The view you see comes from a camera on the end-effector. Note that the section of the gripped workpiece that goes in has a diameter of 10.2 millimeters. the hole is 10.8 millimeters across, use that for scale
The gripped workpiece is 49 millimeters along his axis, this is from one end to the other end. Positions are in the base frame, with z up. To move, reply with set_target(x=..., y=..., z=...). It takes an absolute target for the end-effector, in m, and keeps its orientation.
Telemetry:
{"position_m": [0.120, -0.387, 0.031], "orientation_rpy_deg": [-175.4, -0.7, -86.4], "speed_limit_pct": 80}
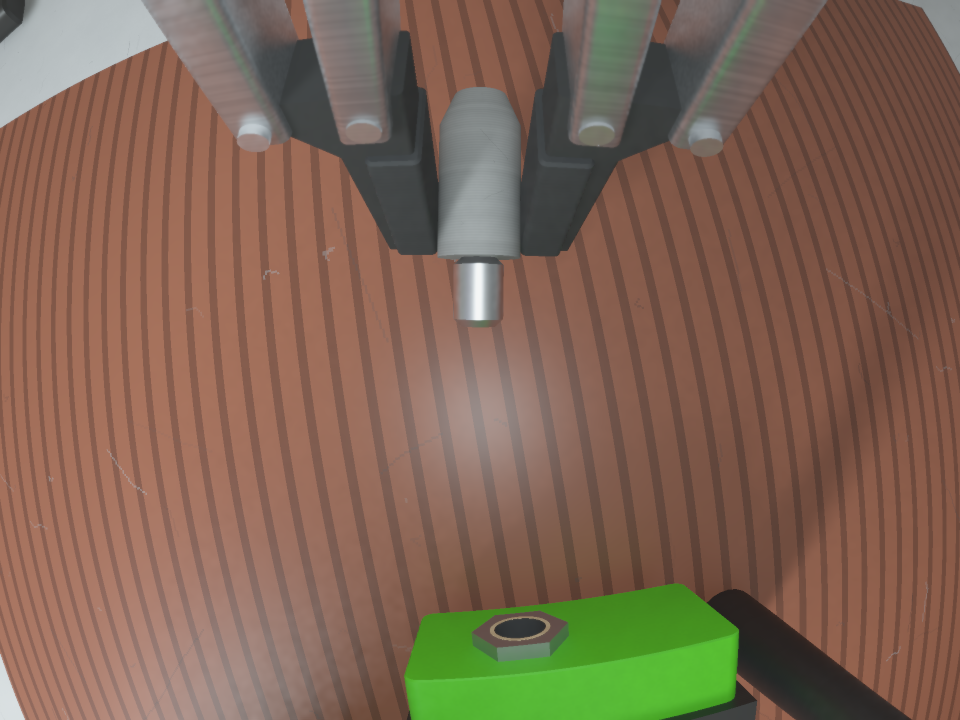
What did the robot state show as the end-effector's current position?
[0.120, -0.387, 0.031]
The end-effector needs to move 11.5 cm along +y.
set_target(x=0.120, y=-0.272, z=0.031)
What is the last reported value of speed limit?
80%
